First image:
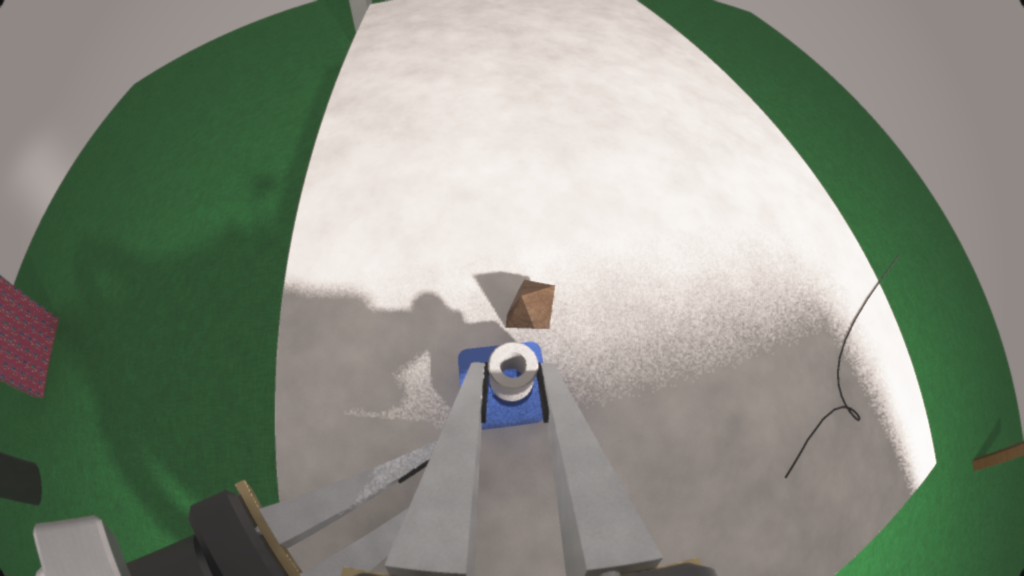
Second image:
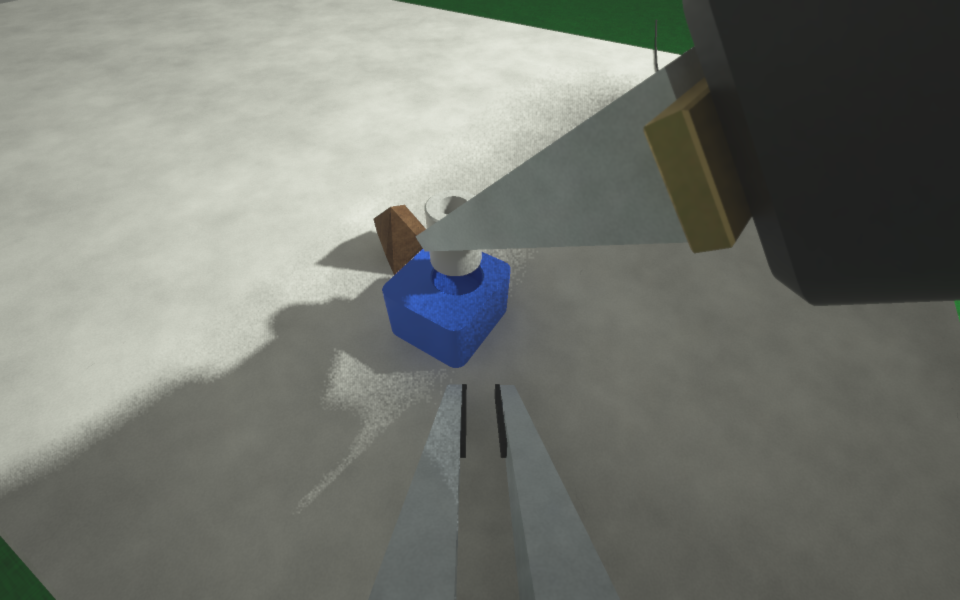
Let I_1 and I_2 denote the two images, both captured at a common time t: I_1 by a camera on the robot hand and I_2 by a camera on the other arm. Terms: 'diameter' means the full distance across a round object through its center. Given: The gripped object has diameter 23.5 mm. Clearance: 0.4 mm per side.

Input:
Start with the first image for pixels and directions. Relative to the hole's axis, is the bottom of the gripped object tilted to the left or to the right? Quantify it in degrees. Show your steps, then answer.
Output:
Bottom at (511, 380)
20 mm back along its center line: (512, 370)
If it were straight, that would be at (512, 370)
The difference has a component of 0.2 px to the left
At about 2.02 px/mm, that's 0.2 / 2.02 = 0.1 mm
Its upper end leans asin(0.1 / 20) = 0° that way
Final answer: 0°
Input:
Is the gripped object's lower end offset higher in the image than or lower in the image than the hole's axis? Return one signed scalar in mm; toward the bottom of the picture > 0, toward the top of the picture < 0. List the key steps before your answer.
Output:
Bottom at (511, 380), hole at (510, 385)
Gap along the axis ≈ 11.3 mm
Pushed straight in, it lands at (510, 384)
Its miss has a component of 0.6 px toward the top of the picture
Scale that way ≈ 1.67 px/mm
Offset = 0.6 / 1.67 = 0.4 mm
Final answer: -0.4
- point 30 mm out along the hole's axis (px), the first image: (512, 371)
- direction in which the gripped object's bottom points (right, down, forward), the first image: [-0.03, 0.48, 0.88]
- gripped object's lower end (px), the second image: (455, 257)
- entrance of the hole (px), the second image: (457, 275)
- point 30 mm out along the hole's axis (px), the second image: (455, 226)
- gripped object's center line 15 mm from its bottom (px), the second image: (454, 232)
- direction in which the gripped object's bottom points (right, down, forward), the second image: [-0.01, 0.65, 0.76]
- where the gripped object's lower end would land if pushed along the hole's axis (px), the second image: (456, 275)
